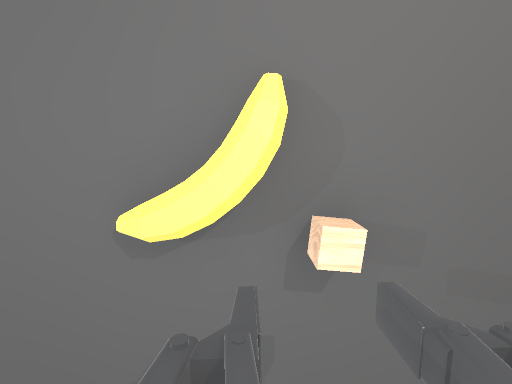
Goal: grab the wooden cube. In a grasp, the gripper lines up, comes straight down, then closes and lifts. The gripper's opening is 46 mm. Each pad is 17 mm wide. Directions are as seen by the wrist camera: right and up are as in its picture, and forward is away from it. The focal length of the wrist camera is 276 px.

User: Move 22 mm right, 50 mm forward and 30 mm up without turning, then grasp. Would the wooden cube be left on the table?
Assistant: No
